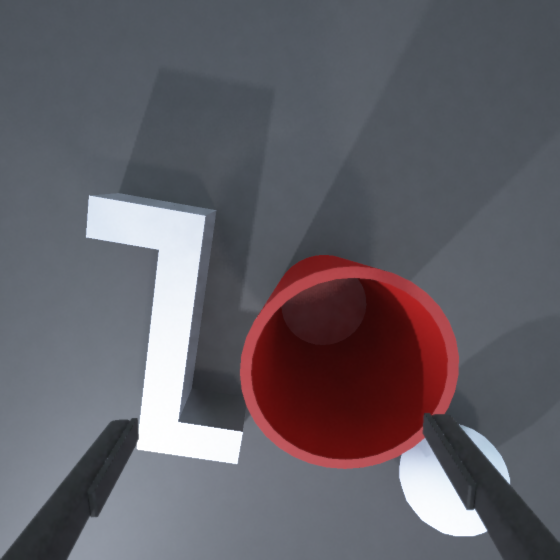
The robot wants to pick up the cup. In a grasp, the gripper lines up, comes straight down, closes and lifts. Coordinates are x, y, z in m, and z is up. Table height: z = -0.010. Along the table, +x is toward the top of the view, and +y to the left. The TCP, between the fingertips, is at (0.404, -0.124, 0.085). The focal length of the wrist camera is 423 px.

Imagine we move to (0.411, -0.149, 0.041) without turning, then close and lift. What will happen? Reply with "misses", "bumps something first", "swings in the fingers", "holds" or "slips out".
holds

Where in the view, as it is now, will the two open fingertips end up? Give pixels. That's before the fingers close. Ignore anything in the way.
(239, 344) and (450, 340)

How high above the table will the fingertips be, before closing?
0.051 m

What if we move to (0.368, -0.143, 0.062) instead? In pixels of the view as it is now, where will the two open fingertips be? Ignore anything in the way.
(221, 479) and (445, 475)

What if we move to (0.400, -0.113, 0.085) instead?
(100, 439) and (382, 434)

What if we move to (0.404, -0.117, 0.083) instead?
(118, 422) and (396, 417)

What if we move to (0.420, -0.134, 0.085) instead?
(171, 375) and (463, 370)

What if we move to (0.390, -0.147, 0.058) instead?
(230, 420) and (457, 416)
